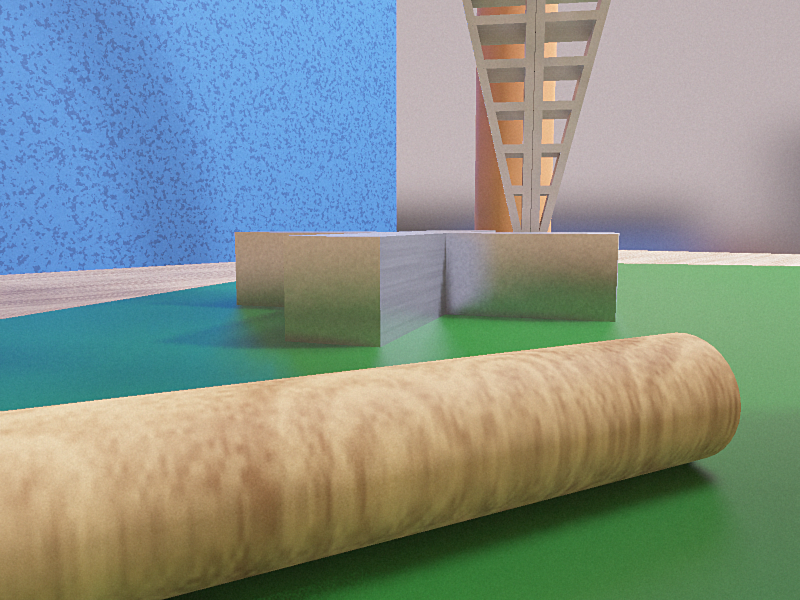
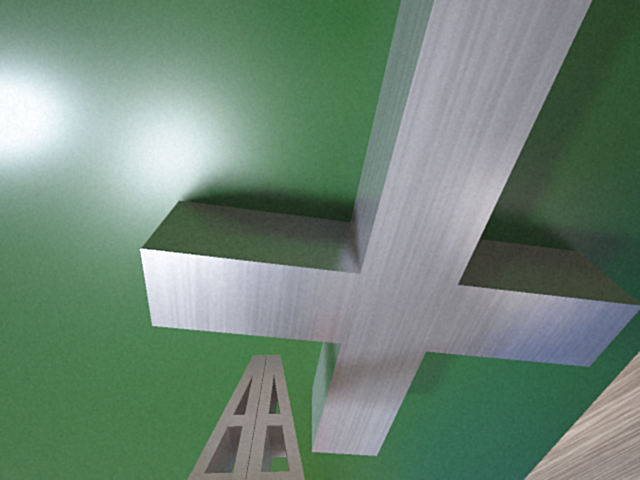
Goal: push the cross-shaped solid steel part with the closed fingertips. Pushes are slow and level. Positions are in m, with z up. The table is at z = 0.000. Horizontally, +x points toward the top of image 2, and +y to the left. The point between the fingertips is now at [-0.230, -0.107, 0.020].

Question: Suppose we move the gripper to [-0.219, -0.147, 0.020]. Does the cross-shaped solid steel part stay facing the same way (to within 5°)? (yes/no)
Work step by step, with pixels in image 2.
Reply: The push goes from [268, 367] to [380, 346].
In image 2, it goes mostly right.
The center of mass is at [387, 284]. Projected to the push's height, it's at [390, 297].
The push's line passes below the center of mass.
Pushing right, below the center of mass, turns it counterclockwise.
Answer: no

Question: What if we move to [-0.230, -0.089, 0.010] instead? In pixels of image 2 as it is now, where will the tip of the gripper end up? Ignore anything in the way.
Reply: [225, 345]

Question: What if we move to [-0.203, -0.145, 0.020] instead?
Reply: [379, 313]

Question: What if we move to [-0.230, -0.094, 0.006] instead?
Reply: [238, 337]

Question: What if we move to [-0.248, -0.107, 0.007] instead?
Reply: [276, 367]

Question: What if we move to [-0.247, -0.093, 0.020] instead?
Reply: [235, 395]
